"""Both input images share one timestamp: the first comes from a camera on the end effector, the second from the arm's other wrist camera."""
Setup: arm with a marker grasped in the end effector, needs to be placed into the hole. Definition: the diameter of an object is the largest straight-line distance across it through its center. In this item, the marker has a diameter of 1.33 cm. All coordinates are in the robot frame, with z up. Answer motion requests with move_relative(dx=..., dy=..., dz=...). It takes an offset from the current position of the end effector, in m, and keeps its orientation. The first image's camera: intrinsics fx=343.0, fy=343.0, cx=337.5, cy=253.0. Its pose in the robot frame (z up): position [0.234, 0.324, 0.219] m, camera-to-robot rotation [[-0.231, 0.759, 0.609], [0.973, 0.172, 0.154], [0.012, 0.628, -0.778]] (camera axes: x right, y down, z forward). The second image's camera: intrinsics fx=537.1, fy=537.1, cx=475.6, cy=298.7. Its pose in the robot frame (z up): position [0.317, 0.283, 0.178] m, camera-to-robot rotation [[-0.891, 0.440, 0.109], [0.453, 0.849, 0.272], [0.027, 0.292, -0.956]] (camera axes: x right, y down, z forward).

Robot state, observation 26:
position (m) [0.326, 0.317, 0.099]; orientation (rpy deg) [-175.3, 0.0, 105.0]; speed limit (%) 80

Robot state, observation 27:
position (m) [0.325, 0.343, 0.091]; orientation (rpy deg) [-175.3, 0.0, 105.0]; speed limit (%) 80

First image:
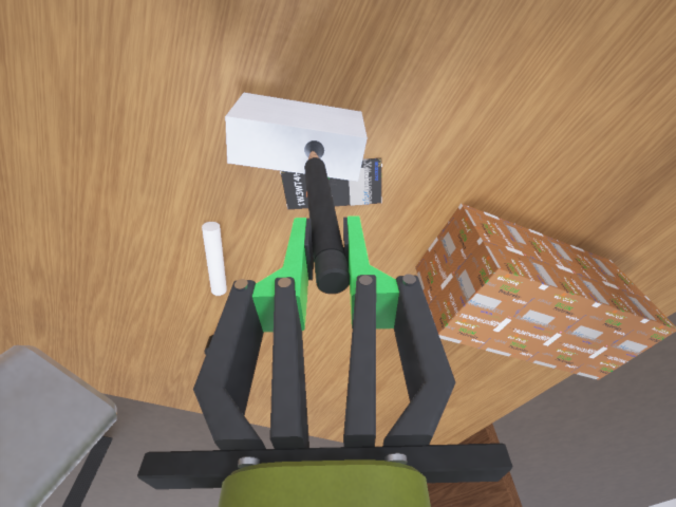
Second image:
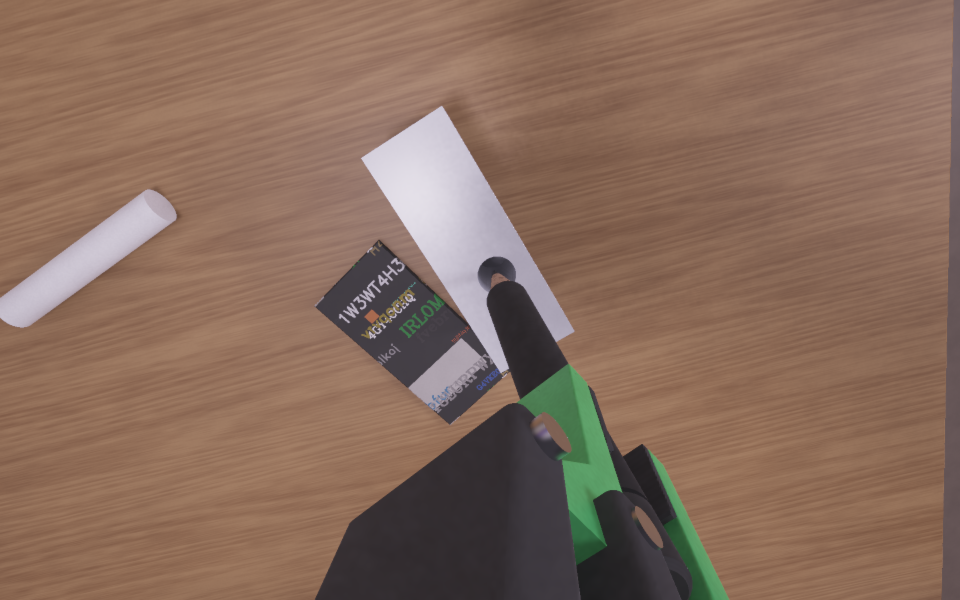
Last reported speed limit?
80%

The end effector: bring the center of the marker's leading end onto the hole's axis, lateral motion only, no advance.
move_relative(dx=0.000, dy=0.001, dz=0.000)

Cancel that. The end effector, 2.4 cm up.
move_relative(dx=0.000, dy=0.000, dz=0.024)
